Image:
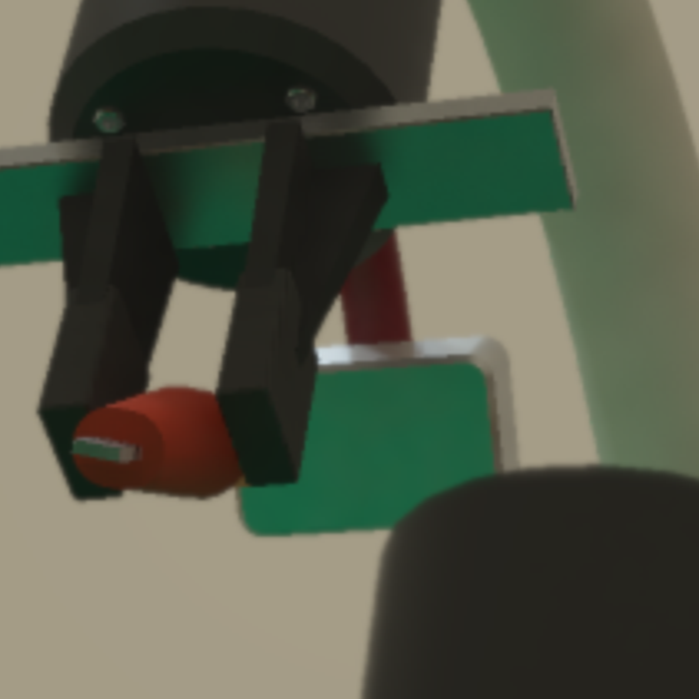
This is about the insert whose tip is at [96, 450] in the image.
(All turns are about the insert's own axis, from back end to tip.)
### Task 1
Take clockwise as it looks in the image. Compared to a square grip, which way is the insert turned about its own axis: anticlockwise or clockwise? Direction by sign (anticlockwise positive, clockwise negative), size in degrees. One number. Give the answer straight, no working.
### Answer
-15

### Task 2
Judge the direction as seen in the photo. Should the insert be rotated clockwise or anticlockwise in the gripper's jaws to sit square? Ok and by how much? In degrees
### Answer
15° anticlockwise

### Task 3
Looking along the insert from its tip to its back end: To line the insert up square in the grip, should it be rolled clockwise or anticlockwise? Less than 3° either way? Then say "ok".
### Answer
Anticlockwise

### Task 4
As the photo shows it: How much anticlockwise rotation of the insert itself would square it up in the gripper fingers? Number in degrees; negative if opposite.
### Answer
+15
